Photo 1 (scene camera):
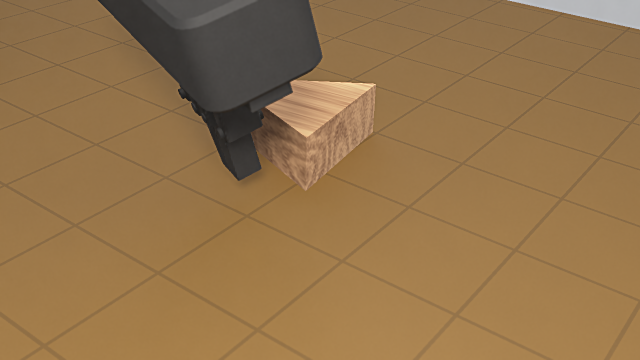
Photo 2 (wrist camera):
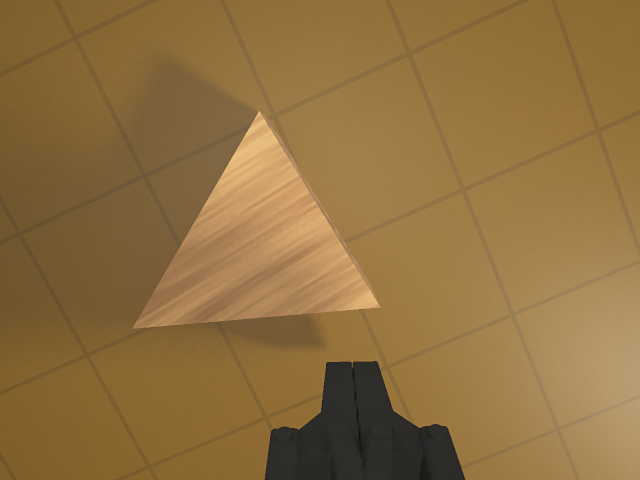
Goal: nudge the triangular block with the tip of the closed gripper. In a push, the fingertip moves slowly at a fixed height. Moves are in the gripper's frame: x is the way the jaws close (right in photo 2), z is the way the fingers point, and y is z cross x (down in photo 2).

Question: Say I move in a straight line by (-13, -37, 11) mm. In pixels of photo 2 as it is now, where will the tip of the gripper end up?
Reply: (310, 263)

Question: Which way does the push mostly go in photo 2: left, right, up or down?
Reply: up

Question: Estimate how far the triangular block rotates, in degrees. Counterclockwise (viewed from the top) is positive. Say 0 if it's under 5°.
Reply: 14
